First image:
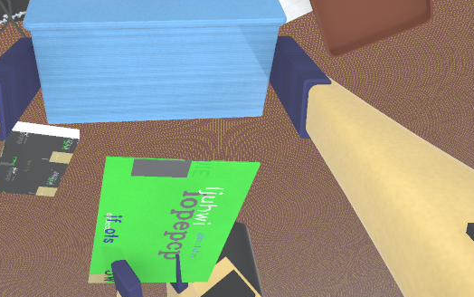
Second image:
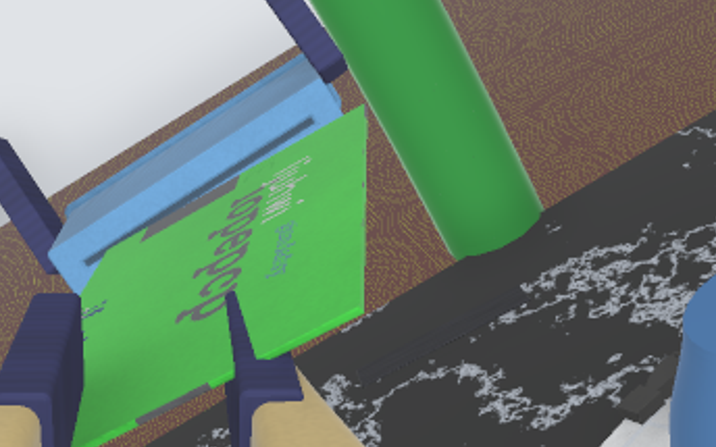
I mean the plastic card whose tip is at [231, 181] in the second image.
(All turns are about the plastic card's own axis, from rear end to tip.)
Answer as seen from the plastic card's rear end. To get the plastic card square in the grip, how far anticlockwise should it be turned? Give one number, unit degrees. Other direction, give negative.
-32
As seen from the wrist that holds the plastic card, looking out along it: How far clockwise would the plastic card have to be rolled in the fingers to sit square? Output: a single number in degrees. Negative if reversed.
32
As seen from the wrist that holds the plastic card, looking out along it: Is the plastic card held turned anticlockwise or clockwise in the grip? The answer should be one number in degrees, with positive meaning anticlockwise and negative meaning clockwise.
32
